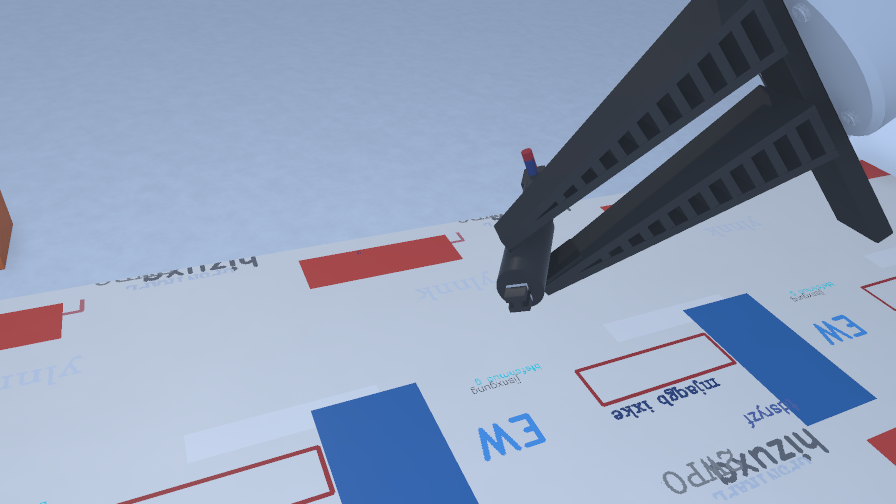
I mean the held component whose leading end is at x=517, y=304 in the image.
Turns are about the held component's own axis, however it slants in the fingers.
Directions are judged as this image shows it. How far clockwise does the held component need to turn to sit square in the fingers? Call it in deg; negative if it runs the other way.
-18
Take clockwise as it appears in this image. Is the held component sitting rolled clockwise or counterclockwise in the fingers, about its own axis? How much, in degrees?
Clockwise, 18°
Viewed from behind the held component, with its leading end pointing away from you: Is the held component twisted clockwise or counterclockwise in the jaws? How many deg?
Counterclockwise, 18°
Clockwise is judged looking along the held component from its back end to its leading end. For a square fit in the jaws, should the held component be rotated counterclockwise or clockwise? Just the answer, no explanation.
Clockwise
